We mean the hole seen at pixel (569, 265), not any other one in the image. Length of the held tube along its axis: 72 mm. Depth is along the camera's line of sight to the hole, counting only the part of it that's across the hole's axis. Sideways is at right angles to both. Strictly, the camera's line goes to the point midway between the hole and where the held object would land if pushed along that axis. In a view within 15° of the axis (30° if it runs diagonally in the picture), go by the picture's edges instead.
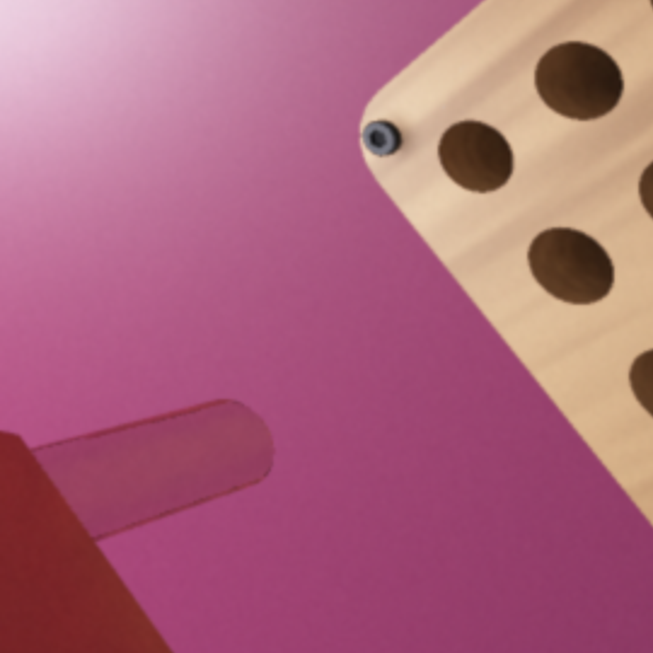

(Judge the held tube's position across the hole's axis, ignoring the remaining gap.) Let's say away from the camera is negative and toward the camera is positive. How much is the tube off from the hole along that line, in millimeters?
-10 mm
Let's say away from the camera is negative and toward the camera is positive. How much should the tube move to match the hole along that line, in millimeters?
+10 mm
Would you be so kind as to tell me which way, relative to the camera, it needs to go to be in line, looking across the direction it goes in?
Toward the camera
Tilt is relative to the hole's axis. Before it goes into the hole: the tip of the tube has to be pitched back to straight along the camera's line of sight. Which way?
Toward the lens
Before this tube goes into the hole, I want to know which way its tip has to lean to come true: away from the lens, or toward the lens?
Toward the lens
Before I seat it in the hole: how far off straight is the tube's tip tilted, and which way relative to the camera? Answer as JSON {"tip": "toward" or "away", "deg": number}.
{"tip": "away", "deg": 14.0}
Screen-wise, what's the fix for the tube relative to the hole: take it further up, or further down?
Take it further up on the screen.
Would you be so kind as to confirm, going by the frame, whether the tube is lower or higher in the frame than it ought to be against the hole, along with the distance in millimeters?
Lower, 5 mm
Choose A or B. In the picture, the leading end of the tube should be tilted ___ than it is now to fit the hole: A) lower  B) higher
B
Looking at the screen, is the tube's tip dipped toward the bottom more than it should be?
Yes
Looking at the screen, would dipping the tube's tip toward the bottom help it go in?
No
